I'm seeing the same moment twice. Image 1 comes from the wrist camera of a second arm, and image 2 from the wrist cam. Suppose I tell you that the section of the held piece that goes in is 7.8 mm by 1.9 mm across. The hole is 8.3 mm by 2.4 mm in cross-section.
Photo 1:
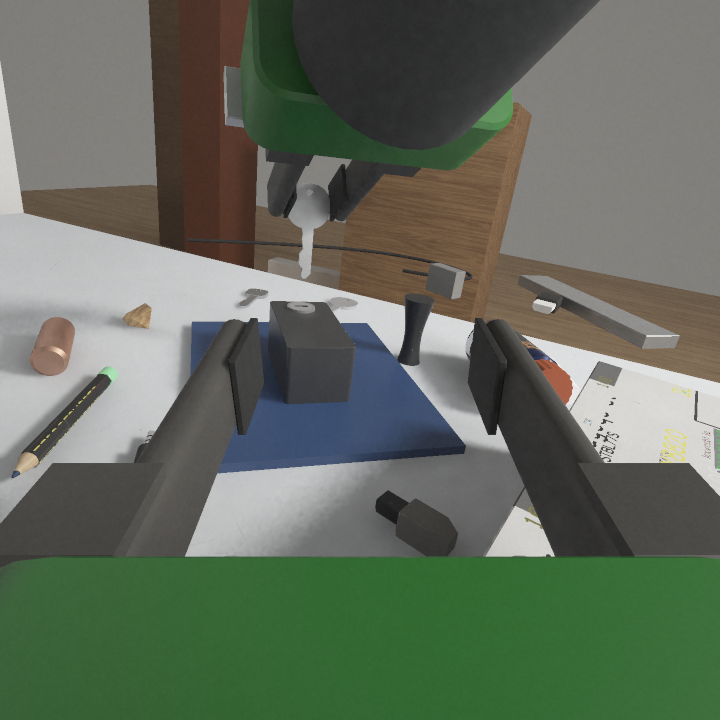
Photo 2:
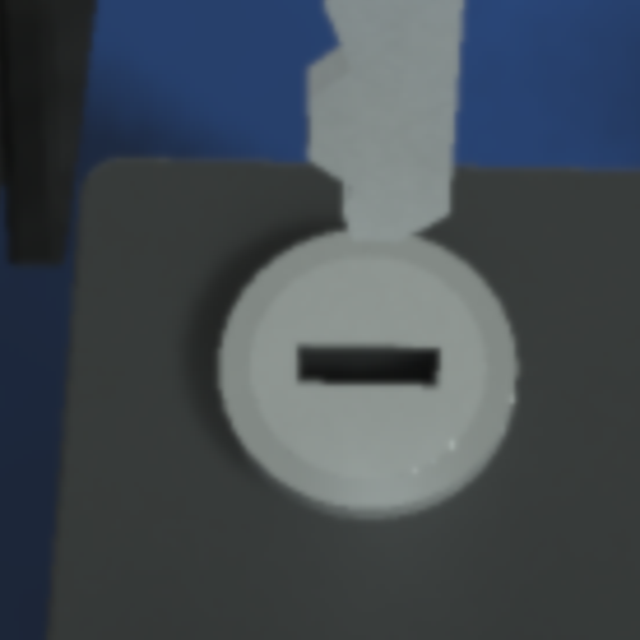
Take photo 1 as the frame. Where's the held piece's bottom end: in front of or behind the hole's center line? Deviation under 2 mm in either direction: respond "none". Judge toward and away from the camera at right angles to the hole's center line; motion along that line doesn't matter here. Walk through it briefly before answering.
Photo 1: tip at (303, 278), hole at (301, 306)
Photo 2: tip at (374, 226), hole at (368, 365)
Let g be the gap along the axis, d the offset away from photo 1's camera, and s the offset to the right in photo 1
s ≈ 0.1 mm
In photo 1 it looks 16.9 mm out along the axis: 0.95 g + 0.32 d = 16.9
In photo 2 it looks 7.4 mm out along the axis: 0.38 g + 0.9 d - 0.2 s = 7.4
Solving: g = 17.5 mm, d = 0.9 mm
Answer: none
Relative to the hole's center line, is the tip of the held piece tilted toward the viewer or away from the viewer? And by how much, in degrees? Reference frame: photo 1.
4° toward
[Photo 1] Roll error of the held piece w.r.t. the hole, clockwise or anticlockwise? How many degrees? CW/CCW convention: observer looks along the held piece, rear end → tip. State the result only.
1° anticlockwise
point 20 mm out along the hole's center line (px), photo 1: (303, 274)
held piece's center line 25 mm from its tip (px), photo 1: (306, 236)
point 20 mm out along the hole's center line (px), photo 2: (370, 220)
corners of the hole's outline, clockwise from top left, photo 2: (297, 344), (439, 347), (439, 386), (296, 383)
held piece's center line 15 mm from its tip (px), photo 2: (379, 83)
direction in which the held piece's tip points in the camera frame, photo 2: [-0.01, 0.60, 0.80]
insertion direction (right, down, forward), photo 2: [0.00, 0.54, 0.84]
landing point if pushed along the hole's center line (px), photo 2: (372, 353)
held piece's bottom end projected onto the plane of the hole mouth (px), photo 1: (301, 305)
